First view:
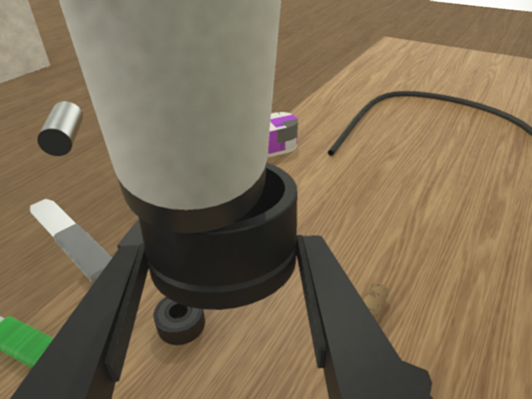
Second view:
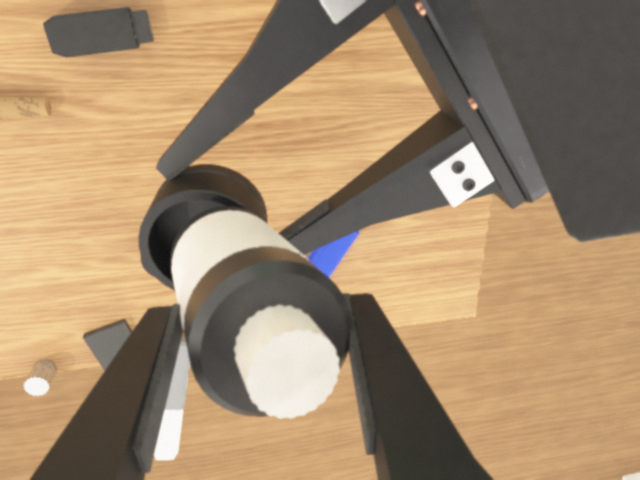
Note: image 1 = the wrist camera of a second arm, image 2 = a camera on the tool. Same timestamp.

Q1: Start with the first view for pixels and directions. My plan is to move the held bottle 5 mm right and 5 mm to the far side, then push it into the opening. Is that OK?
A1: Not yet. Tilt the held bottle's tail end 21.7° to the far side, pivoting on its leading end. Then make that move, and push it straight in.
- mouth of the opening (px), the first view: (217, 188)
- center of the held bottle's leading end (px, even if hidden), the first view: (195, 180)
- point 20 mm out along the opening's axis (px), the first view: (210, 112)
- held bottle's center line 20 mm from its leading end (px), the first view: (187, 113)
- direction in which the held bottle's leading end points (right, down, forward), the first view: [-0.06, 0.63, 0.77]
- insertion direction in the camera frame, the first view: [0.02, 0.87, 0.49]
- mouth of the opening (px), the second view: (203, 247)
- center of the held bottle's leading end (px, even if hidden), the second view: (224, 256)
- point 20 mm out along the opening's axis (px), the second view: (194, 283)
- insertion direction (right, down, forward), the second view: [-0.07, -0.50, 0.86]
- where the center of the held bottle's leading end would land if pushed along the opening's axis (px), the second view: (226, 247)
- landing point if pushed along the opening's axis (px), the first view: (197, 200)
